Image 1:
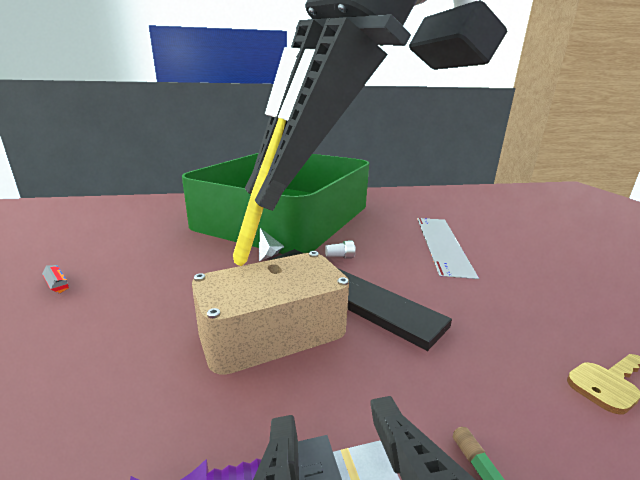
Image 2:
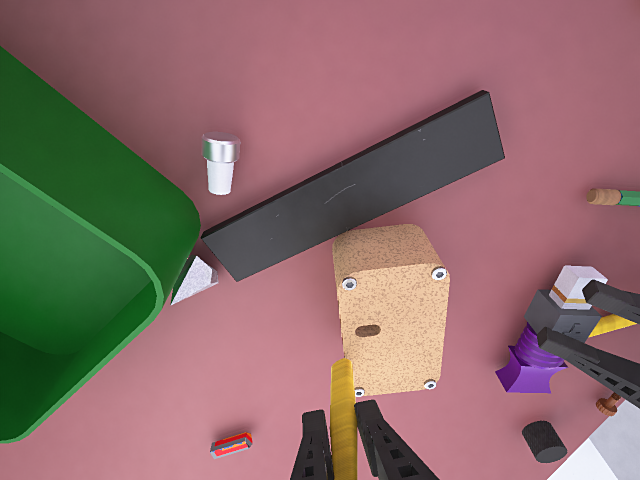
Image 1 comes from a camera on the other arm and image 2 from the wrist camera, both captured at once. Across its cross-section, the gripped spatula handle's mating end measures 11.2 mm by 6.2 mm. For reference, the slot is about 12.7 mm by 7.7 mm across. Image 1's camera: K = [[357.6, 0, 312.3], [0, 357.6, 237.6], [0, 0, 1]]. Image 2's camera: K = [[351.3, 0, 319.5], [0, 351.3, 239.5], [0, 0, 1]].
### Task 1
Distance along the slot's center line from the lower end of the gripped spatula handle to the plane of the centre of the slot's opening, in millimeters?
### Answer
1 mm

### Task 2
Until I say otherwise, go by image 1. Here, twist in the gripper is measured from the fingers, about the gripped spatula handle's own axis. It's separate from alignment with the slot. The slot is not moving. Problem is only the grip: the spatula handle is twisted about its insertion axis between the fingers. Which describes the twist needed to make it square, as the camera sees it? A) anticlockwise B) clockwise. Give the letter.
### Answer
B

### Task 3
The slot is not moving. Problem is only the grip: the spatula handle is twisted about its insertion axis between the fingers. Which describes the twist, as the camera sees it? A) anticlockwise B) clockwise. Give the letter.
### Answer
A

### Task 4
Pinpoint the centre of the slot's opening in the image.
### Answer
(274, 269)

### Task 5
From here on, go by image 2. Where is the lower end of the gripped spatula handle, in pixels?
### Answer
(341, 362)

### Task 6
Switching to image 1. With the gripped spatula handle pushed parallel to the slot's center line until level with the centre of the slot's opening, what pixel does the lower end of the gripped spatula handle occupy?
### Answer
(238, 265)

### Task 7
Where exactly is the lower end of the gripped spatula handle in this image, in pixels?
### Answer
(238, 263)

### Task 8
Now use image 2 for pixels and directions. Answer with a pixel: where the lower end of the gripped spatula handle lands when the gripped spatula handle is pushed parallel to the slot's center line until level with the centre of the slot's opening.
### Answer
(341, 361)

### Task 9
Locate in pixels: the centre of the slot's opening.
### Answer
(367, 330)

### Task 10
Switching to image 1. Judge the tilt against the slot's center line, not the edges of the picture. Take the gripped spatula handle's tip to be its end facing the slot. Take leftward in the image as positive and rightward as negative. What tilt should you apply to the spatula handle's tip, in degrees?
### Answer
-19°

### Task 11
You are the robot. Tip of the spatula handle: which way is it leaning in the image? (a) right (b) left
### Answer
b

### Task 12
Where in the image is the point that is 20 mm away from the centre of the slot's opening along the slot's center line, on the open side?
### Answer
(273, 240)

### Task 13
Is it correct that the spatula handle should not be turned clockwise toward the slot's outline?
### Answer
No

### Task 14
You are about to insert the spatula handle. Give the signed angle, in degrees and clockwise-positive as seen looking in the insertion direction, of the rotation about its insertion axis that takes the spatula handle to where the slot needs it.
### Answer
+21°

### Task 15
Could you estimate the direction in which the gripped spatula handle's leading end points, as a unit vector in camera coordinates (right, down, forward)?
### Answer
[-0.32, 0.93, 0.20]

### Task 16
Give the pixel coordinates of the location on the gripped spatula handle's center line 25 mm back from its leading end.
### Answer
(249, 227)

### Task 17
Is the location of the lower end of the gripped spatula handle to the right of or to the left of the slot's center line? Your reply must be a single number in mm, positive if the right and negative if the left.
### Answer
-23

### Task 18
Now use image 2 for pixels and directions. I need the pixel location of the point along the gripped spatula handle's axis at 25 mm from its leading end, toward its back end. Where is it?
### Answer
(342, 391)

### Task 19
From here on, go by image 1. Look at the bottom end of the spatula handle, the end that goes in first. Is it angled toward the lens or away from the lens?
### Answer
toward

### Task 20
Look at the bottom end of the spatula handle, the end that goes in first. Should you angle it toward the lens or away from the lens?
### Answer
away

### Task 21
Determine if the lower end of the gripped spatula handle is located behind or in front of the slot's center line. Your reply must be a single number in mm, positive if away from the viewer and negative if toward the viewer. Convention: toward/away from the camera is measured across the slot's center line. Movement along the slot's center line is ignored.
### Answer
9

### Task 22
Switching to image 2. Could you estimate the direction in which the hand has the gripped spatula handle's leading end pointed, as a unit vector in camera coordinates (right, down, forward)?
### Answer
[0.04, -0.18, 0.98]
